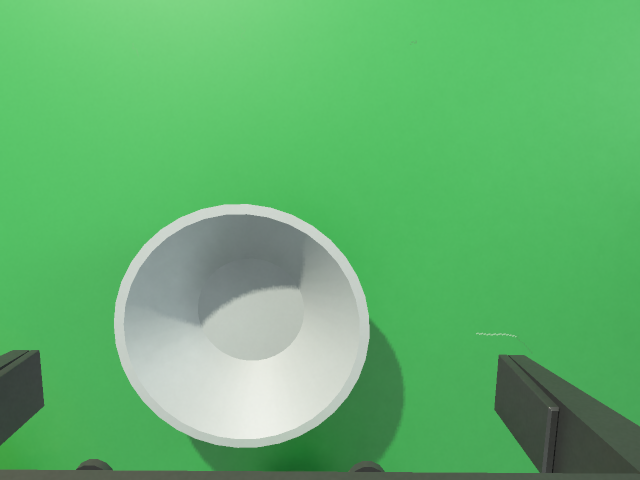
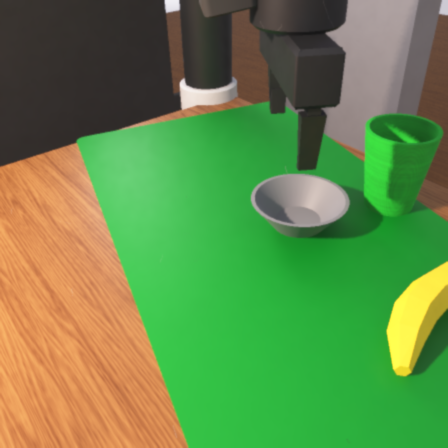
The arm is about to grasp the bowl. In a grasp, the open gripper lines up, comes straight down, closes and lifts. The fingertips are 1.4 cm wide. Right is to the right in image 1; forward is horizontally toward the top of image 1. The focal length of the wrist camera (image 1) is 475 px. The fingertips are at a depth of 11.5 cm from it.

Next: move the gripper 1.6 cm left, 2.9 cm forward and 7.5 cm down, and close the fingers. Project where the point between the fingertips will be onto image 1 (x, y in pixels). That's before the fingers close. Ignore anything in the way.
[246, 220]

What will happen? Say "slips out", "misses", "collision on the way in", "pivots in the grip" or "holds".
slips out

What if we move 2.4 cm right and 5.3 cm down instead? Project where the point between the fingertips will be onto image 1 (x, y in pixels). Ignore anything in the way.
[353, 311]

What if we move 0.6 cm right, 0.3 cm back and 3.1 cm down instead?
[298, 342]

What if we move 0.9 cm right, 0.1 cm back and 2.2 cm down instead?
[308, 349]

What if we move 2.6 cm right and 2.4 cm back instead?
[375, 469]
